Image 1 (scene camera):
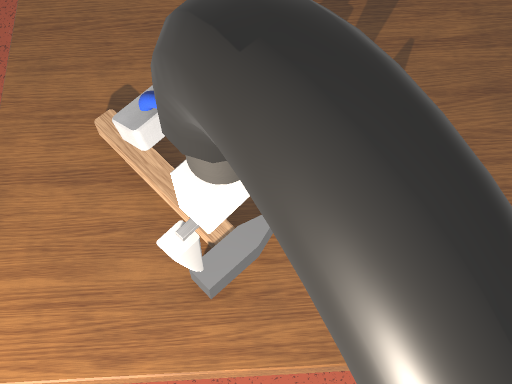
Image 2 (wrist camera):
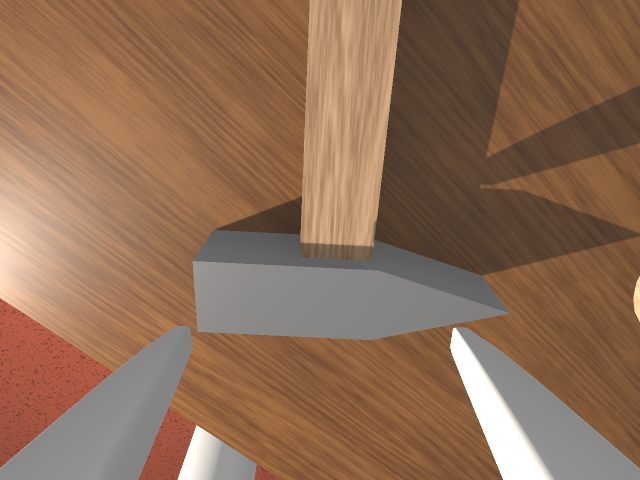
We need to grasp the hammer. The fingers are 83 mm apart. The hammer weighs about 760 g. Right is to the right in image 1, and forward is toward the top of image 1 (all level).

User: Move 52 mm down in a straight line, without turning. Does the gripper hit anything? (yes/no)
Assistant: yes
